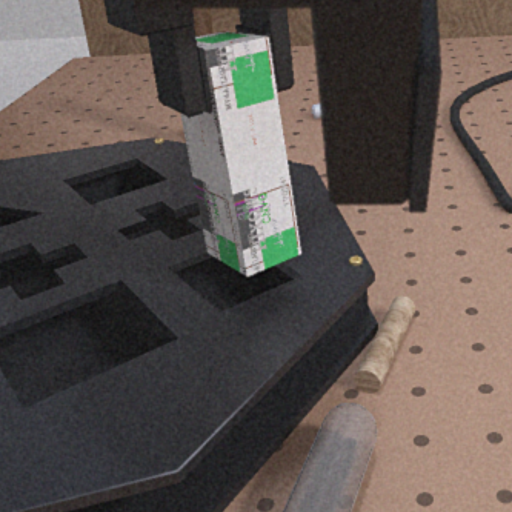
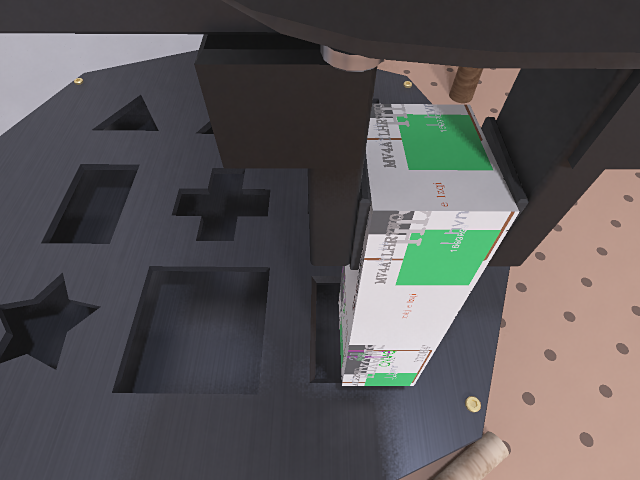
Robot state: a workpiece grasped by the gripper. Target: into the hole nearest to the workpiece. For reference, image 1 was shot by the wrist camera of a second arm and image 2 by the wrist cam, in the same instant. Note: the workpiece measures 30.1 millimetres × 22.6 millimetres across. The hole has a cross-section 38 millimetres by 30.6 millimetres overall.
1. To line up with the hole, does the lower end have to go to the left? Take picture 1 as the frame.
Yes
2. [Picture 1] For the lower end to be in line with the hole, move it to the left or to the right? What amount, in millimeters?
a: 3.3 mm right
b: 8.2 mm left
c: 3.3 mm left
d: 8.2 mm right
b
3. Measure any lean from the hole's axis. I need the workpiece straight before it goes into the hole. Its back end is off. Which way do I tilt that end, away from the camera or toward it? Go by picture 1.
Toward the camera.
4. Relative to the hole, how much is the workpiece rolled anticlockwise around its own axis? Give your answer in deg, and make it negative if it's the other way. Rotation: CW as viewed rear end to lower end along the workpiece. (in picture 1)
1
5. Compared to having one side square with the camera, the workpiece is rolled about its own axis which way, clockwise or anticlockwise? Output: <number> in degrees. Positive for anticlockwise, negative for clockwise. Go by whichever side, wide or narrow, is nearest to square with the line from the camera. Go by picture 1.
26
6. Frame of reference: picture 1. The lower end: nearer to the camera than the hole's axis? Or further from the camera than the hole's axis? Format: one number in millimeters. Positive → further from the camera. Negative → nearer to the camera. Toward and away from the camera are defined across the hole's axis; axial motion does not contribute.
-6.7
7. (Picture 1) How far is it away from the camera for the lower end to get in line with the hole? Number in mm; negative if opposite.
6.7
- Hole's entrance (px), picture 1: [233, 271]
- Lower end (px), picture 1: [253, 253]
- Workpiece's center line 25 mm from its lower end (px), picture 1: [242, 190]
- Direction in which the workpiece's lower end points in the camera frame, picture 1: [0.10, 0.94, 0.32]
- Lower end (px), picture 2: [373, 341]
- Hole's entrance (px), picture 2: [356, 325]
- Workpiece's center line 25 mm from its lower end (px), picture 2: [384, 304]
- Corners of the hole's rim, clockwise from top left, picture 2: [316, 280], [391, 281], [402, 377], [315, 377]
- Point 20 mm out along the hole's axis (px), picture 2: [361, 303]
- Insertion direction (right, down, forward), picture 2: [-0.01, 0.56, 0.83]
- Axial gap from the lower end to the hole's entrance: 10.2 mm
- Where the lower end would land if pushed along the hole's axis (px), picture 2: [369, 350]
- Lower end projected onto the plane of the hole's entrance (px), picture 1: [256, 276]
